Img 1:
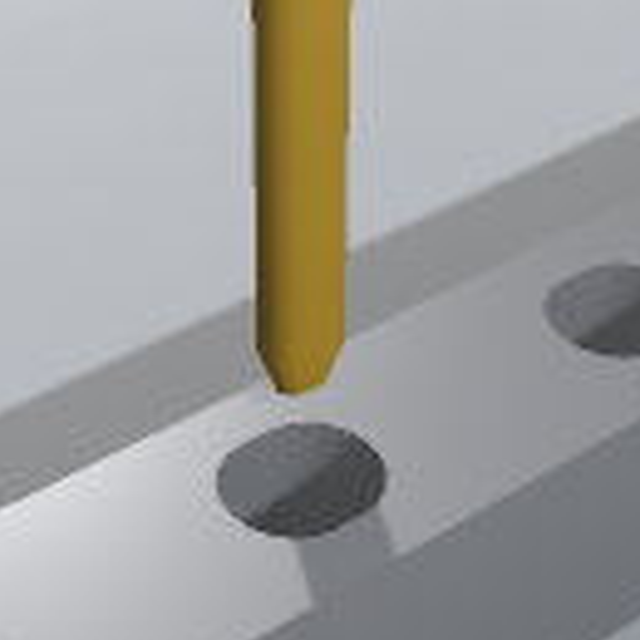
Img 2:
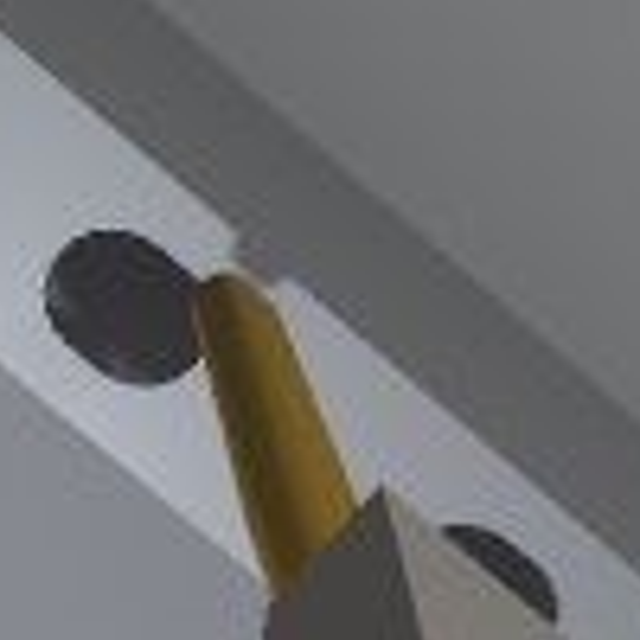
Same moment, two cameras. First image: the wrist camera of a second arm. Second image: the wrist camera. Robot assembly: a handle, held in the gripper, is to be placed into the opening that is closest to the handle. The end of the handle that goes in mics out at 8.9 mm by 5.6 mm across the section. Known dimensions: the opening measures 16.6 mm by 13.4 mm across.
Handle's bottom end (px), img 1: [300, 383]
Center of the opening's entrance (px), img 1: [301, 478]
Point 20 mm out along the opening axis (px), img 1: [330, 305]
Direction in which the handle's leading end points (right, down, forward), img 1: [0.06, 0.80, 0.60]
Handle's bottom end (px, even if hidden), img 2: [232, 303]
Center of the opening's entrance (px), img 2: [127, 308]
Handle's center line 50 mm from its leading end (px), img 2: [295, 490]
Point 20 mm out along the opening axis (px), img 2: [90, 401]
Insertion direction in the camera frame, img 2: [0.06, -0.21, 0.98]
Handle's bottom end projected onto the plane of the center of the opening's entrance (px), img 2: [235, 292]
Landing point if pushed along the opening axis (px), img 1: [297, 404]
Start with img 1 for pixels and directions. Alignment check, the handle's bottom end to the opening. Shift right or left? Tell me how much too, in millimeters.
Right, 1.5 mm
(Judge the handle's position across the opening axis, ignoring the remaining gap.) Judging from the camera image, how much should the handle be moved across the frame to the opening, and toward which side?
1.5 mm toward the right
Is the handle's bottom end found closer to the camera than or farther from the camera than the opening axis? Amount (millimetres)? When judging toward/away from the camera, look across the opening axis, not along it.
Farther, 10.1 mm
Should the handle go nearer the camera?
Yes
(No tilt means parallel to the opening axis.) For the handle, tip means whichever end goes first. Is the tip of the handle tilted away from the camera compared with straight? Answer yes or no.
no
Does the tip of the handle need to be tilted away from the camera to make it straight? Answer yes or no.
yes
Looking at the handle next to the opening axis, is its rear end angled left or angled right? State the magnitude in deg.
Left, 8 degrees
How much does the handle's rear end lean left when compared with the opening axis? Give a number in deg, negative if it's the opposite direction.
+8
